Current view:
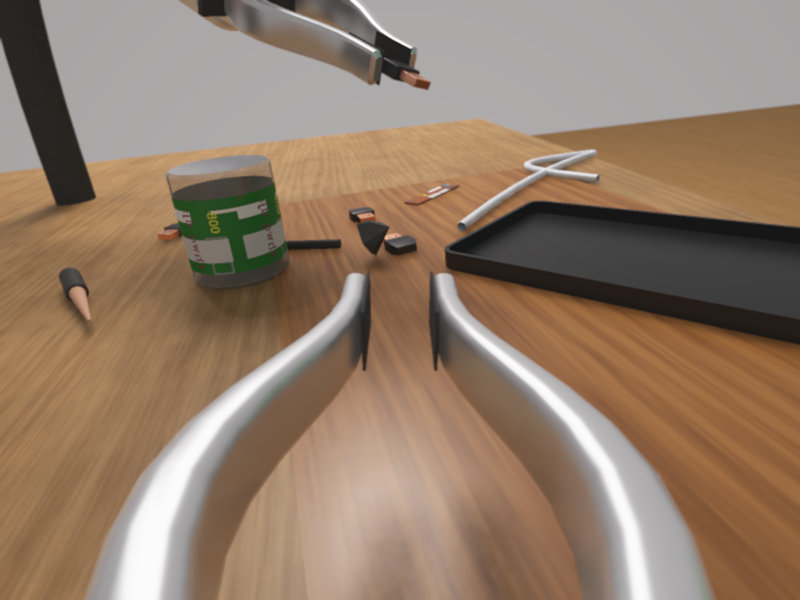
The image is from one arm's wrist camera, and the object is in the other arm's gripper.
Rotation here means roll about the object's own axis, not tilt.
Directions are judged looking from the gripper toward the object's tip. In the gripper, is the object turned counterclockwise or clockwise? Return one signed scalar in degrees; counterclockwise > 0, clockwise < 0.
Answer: 14
